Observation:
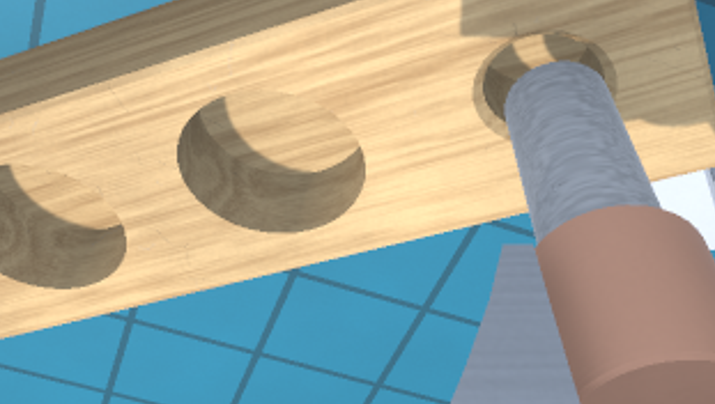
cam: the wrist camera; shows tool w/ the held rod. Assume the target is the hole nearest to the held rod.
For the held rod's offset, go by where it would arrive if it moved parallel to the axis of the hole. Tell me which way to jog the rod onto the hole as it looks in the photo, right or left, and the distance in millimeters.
Left, 1.3 millimeters

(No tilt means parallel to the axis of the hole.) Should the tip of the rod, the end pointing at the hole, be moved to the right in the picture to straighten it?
Yes

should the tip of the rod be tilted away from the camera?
no

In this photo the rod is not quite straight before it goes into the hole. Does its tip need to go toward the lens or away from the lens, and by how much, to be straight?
Toward the lens, 2°

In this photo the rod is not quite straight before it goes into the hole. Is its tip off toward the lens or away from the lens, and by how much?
Away from the lens, 2°

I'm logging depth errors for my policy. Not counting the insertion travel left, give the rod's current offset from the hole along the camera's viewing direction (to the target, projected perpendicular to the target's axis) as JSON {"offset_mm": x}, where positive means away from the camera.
{"offset_mm": 0.9}

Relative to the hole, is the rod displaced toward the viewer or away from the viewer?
Away from the viewer
